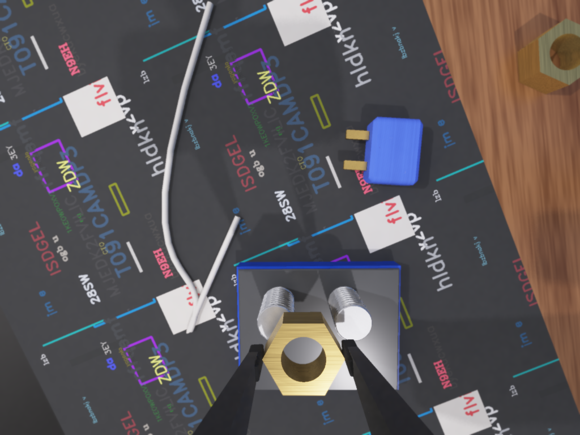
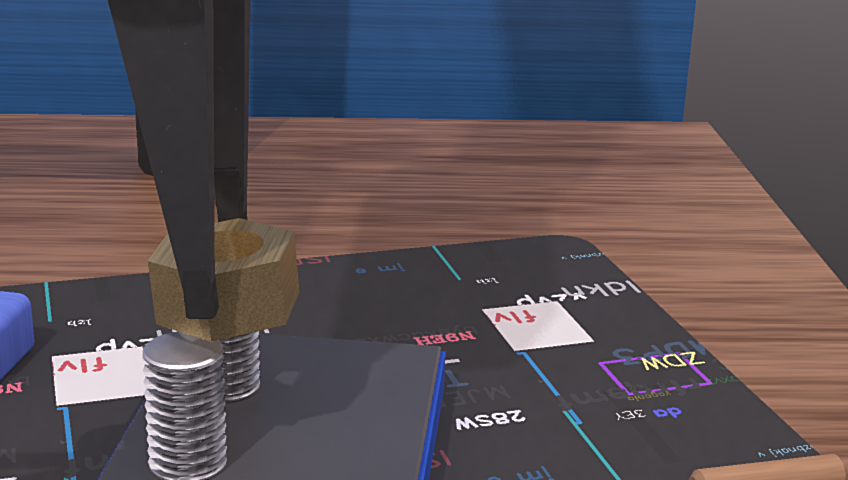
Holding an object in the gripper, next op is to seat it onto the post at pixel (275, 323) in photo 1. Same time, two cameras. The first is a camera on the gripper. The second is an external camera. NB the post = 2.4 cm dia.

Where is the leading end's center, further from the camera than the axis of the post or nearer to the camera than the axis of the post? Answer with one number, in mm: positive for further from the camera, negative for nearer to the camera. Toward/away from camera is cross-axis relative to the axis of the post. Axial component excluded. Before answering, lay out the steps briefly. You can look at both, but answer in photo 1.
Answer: Photo 1: leading end at [302, 343], post at [275, 323]
Photo 2: leading end at [229, 308], post at [182, 347]
Let g be the gap along the axis, d the offset away from photo 1's camera, and s the offset to the right in photo 1
s ≈ 16.7 mm
In photo 1 it looks 9.1 mm out along the axis: 0.4 g + 0.91 d - 0.09 s = 9.1
In photo 2 it looks 10.7 mm out along the axis: 0.89 g - 0.15 d + 0.43 s = 10.7
Solving: g = 5.5 mm, d = 9.2 mm
Answer: 9.2

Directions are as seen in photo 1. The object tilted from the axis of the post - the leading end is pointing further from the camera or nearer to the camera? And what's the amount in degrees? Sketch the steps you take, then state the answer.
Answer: Leading end at [302, 343]
20 mm back along its center line: [303, 359]
If it were straight, that would be at [303, 361]
The difference has a component of 2.6 px nearer to the camera
At about 1.8 px/mm, that's 2.6 / 1.8 = 1.4 mm
Its back end leans asin(1.4 / 20) = 4° that way, so its leading end points further from the camera
Answer: further, 4°
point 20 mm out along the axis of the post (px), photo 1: [273, 339]
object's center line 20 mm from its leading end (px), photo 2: [222, 247]
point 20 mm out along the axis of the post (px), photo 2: [179, 285]
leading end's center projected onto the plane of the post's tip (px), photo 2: [229, 325]
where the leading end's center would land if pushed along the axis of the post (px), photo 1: [302, 339]

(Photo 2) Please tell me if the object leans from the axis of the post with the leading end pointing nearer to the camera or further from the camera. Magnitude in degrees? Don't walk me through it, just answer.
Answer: nearer, 1°

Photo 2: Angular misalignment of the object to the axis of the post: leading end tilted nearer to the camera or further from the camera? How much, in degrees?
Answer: nearer, 1°
